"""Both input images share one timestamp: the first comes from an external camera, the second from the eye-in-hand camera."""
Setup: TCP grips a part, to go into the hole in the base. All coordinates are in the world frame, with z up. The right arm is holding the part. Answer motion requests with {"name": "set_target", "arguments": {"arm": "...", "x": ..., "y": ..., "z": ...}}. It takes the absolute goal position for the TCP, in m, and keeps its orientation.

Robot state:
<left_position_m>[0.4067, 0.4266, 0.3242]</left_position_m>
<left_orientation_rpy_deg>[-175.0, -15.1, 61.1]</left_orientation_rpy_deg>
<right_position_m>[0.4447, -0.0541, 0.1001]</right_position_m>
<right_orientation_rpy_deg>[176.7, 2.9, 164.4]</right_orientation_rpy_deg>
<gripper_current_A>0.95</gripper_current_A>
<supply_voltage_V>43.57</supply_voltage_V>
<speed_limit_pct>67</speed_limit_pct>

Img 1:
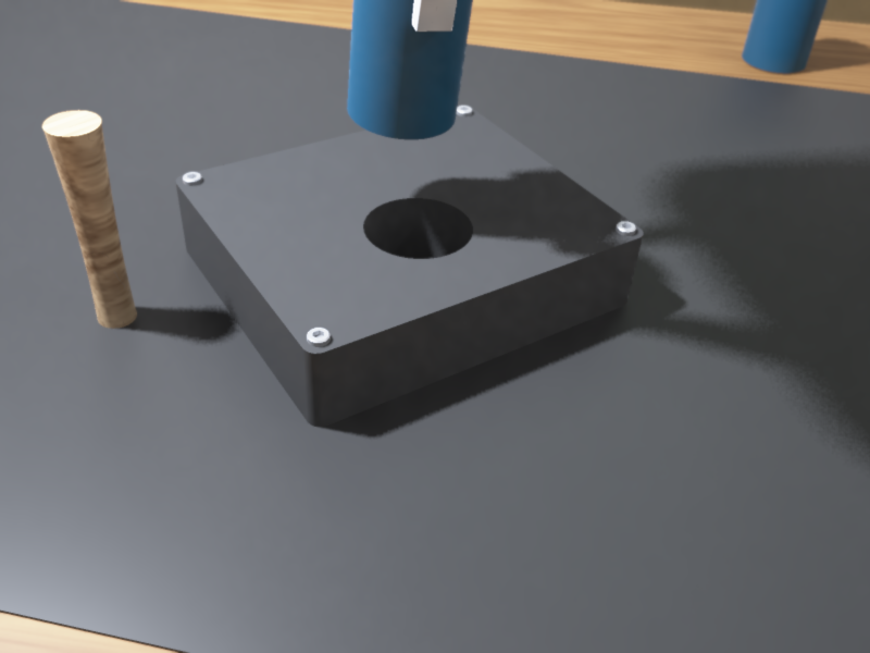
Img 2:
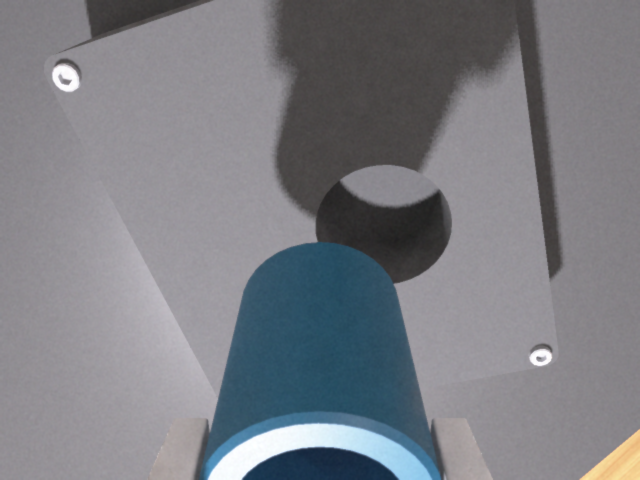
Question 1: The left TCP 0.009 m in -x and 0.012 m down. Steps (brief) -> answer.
Now at [0.4067, 0.4266, 0.3242]
Move by [-0.0090, 0.0000, -0.0120]
x: 0.4067 - 0.0090 = 0.3977
y: 0.4266 + 0.0000 = 0.4266
z: 0.3242 - 0.0120 = 0.3122
Answer: {"name": "set_target", "arguments": {"arm": "left", "x": 0.3977, "y": 0.4266, "z": 0.3122}}
